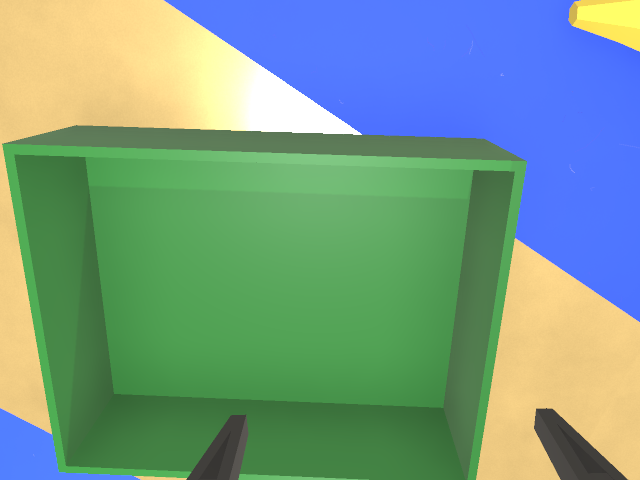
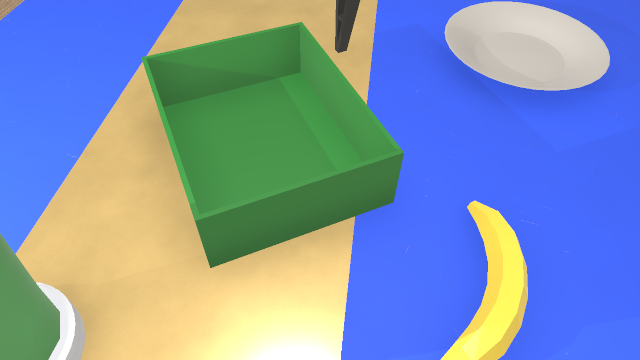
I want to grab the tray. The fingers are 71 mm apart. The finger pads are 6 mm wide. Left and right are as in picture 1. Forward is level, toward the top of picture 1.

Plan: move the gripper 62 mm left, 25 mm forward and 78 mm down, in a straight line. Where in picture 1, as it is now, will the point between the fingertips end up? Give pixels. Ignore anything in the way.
(208, 227)

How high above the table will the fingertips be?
70 mm

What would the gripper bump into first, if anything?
Nothing

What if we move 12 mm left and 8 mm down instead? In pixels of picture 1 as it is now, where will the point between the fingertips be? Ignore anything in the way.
(342, 402)

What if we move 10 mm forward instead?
(391, 388)

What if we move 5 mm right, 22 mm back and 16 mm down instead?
(399, 450)

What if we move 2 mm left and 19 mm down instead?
(377, 377)

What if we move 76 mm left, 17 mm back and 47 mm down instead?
(155, 369)

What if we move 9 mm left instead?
(351, 420)

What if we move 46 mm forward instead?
(398, 248)

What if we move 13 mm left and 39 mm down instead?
(336, 340)
